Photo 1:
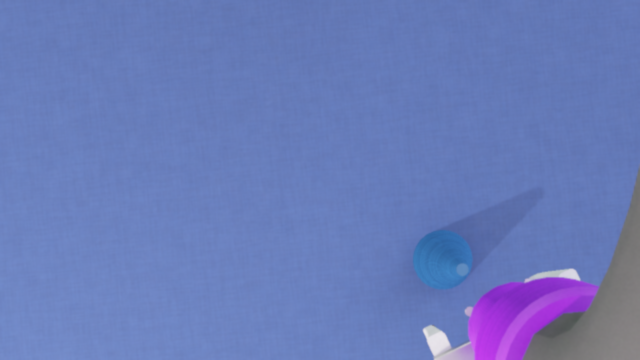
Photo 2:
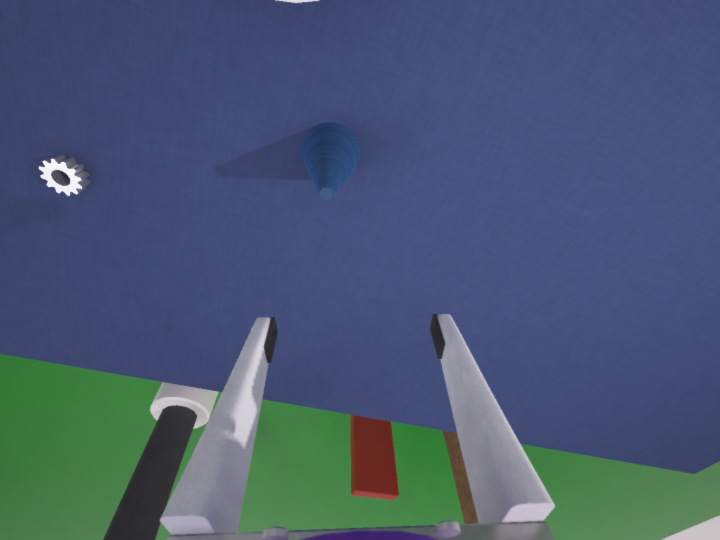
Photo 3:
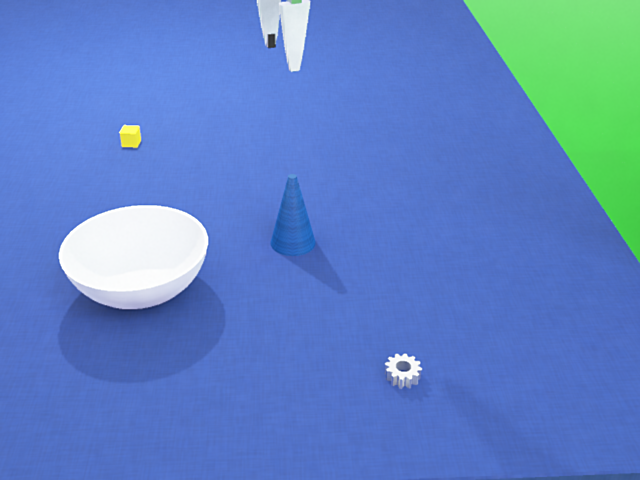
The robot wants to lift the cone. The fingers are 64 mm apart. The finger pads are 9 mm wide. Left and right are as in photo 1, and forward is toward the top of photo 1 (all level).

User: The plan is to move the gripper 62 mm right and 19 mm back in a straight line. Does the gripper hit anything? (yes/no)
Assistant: no
